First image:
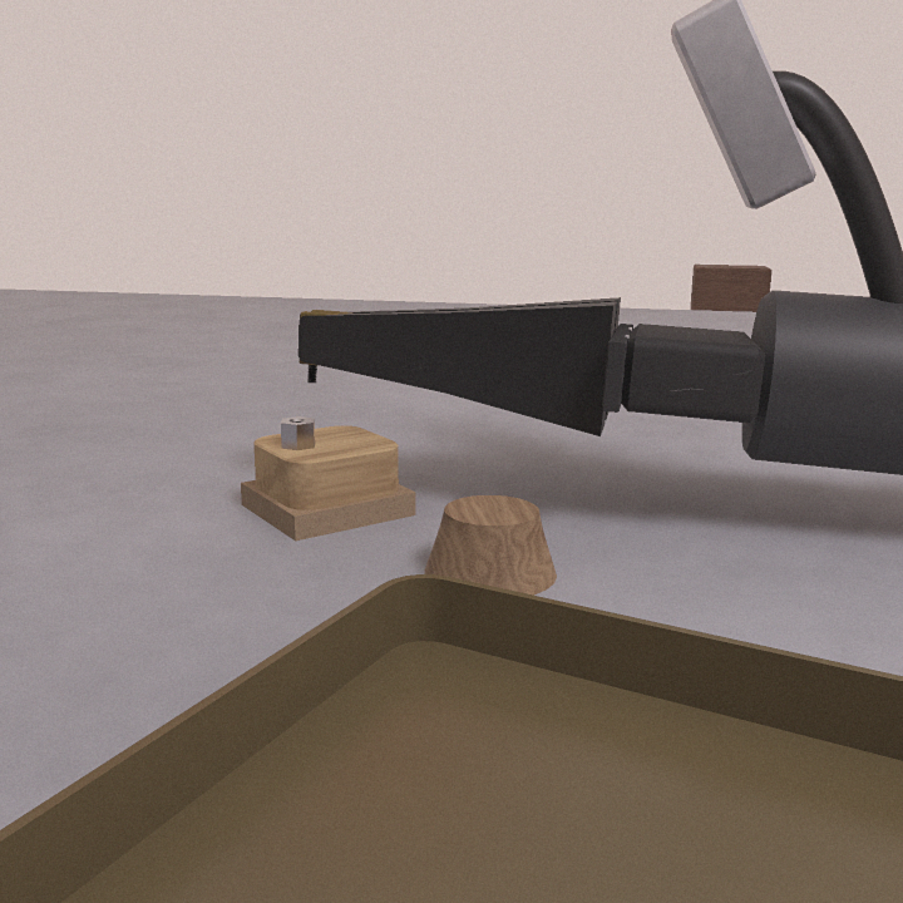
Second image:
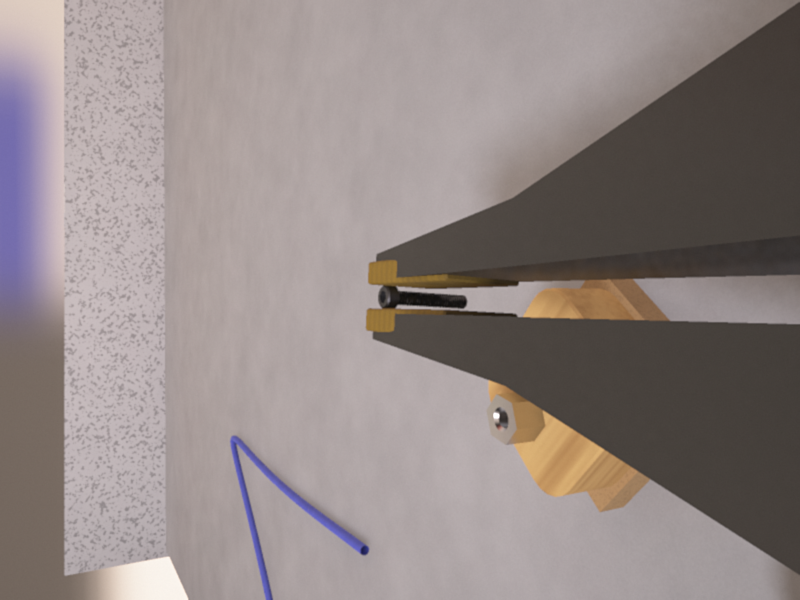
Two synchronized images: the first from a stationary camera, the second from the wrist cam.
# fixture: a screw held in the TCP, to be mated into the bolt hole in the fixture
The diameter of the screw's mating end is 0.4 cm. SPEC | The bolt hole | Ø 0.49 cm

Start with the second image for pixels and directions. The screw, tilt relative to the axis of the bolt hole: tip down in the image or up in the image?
down

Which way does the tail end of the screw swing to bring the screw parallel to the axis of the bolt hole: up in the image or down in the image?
down

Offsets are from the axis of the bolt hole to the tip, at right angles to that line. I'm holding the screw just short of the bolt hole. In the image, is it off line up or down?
up

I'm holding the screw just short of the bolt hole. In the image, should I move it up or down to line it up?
down

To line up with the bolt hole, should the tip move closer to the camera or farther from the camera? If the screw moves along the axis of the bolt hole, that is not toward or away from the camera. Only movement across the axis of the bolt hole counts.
closer

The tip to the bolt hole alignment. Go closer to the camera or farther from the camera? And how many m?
closer, 0.0026 m

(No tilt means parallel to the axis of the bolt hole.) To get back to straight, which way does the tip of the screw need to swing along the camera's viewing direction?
Toward the camera
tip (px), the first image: (312, 382)
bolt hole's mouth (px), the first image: (297, 420)
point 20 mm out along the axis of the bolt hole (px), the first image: (295, 368)
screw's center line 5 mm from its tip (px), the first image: (312, 370)
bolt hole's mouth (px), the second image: (501, 419)
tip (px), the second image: (463, 302)
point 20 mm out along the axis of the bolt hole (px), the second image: (440, 426)
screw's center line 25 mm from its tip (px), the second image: (386, 297)
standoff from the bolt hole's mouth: 0.0082 m
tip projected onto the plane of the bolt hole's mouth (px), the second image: (487, 302)
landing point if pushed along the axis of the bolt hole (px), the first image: (312, 402)
